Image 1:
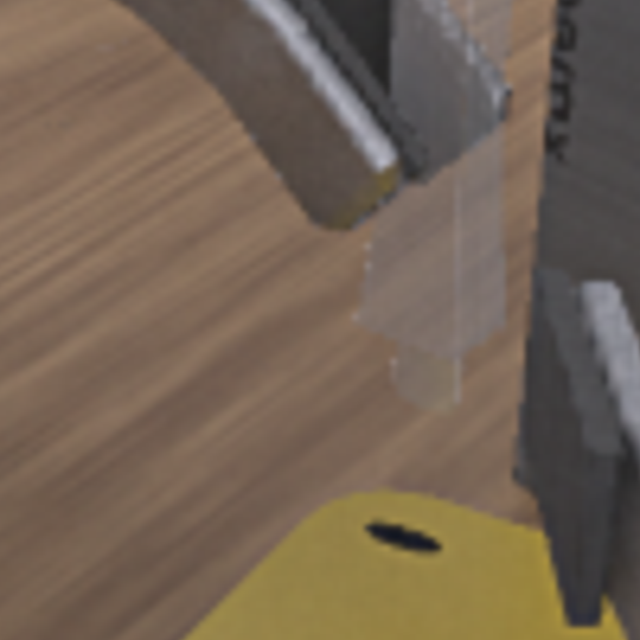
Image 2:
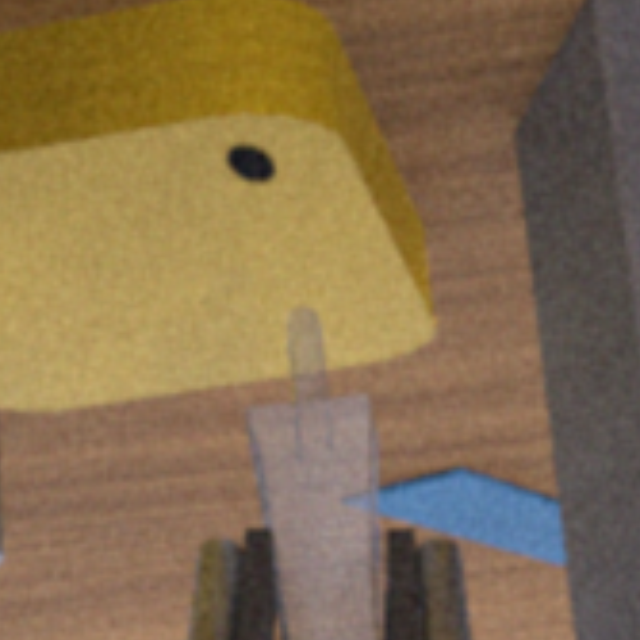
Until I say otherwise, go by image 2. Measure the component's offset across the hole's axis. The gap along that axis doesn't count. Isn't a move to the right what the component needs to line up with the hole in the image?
No
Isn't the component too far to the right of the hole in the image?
Yes
